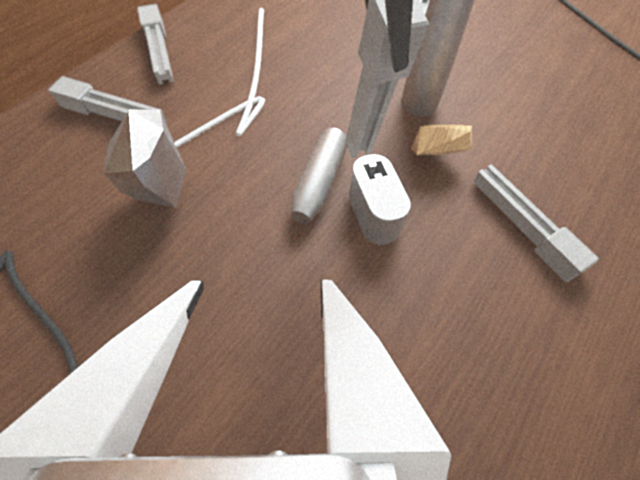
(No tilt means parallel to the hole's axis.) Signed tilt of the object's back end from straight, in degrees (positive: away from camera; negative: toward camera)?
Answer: -9.9°
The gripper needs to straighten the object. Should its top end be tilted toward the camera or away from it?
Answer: away
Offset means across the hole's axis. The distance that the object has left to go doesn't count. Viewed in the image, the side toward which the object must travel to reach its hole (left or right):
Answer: Right
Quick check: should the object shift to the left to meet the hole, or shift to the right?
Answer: It should shift to the right.
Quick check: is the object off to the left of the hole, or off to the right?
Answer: It's off to the left.
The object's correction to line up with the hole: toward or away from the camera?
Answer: Away
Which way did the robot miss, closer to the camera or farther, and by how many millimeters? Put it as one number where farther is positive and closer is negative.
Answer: -8 mm
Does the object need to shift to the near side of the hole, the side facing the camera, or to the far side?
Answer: far
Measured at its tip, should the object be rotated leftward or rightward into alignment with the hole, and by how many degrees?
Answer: Rightward, 4.8°
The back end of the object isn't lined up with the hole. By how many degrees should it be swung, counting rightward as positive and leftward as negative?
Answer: -4.8°
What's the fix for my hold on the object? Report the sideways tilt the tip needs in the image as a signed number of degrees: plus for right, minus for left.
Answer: 4.8°
